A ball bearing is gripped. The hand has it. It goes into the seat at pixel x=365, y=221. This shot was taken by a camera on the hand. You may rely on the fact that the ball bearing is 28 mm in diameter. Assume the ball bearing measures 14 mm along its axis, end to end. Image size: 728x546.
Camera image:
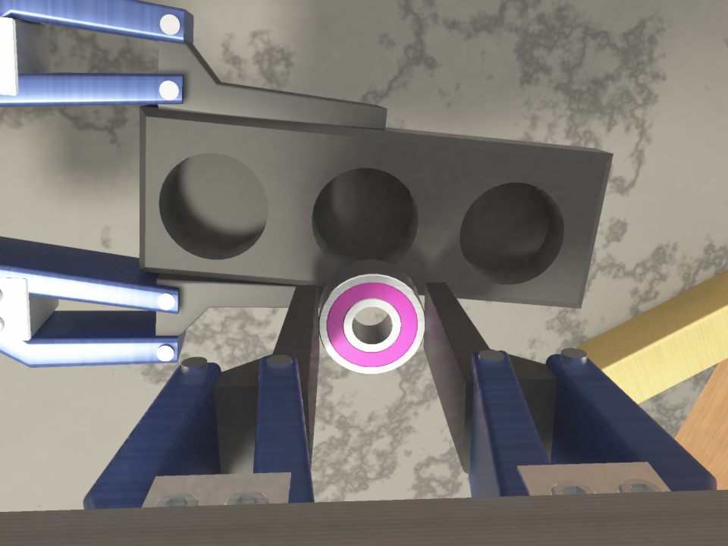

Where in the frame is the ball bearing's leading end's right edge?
[419, 300]

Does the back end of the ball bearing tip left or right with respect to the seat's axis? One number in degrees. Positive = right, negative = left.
0

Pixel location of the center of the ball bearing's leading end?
[369, 307]

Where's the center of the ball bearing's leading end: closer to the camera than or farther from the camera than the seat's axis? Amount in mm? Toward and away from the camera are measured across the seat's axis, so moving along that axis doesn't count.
farther, 24.5 mm

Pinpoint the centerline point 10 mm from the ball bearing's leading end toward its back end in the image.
[371, 320]

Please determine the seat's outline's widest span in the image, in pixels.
107 px

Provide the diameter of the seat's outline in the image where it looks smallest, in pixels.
104 px

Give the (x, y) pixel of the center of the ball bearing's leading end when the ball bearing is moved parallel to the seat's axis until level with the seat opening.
[369, 307]

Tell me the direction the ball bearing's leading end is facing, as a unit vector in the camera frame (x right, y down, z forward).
[-0.04, -0.30, 0.95]

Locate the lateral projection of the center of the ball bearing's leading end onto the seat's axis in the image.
[365, 221]

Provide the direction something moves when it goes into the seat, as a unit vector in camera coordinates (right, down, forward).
[-0.04, -0.29, 0.96]
